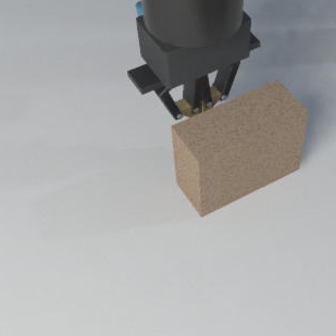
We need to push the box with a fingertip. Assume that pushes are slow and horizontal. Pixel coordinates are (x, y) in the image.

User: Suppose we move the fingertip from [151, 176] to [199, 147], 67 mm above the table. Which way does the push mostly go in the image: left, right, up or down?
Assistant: right

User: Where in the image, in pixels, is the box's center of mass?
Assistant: [239, 149]

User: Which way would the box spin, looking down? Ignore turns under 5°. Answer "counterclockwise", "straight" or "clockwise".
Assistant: straight
